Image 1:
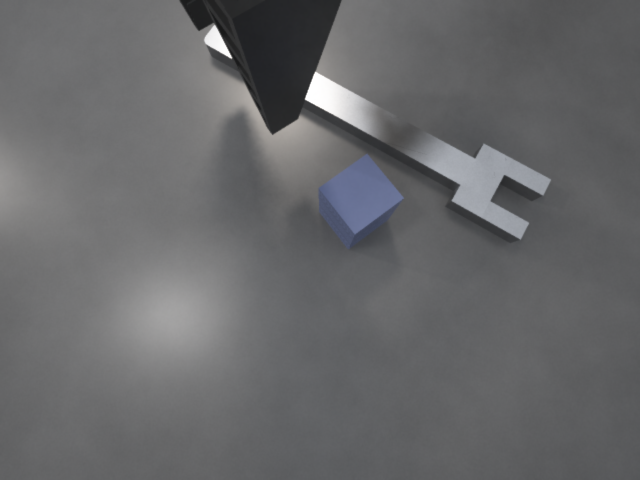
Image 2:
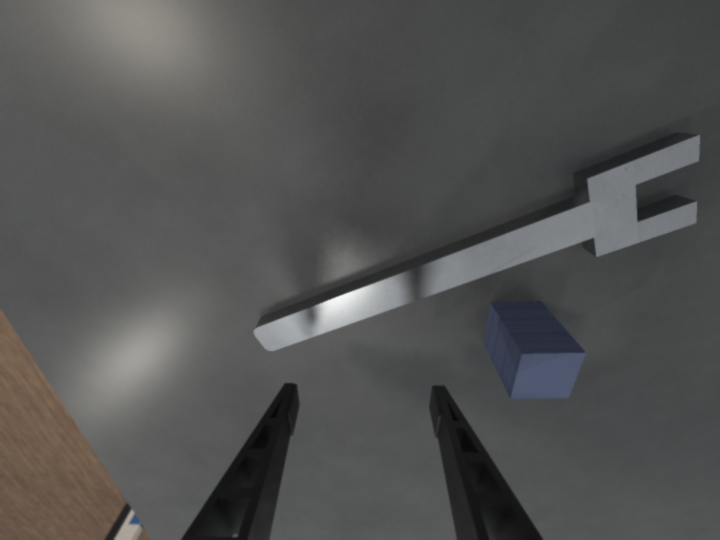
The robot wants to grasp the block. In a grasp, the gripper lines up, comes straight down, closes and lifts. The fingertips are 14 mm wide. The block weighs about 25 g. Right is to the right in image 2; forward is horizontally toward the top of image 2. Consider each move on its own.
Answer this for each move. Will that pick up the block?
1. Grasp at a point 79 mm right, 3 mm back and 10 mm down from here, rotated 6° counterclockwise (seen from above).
Yes.
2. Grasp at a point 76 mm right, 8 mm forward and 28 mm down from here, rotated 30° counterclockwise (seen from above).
Yes.
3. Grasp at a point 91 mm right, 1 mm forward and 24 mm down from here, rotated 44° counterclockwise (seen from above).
No.
